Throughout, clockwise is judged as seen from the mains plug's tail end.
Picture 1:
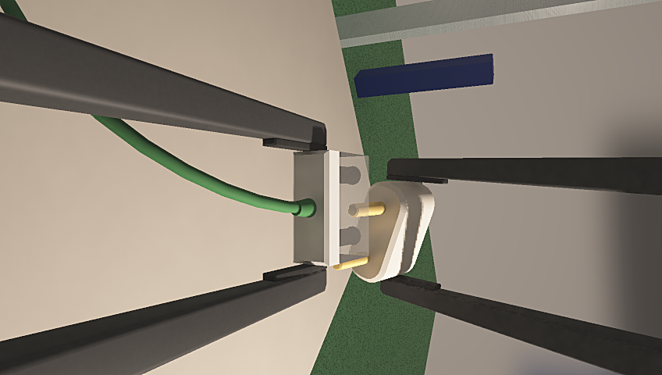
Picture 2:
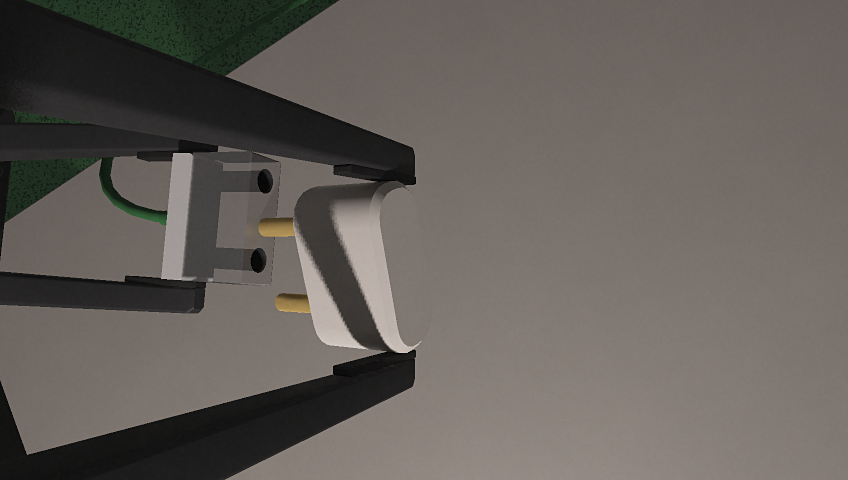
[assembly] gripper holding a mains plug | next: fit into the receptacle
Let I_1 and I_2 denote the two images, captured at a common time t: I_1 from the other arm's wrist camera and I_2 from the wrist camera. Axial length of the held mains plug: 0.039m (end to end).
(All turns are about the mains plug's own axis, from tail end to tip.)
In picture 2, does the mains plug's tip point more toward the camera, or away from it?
away
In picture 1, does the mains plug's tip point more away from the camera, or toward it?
toward
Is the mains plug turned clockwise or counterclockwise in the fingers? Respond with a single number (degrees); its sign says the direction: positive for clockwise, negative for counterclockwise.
-17
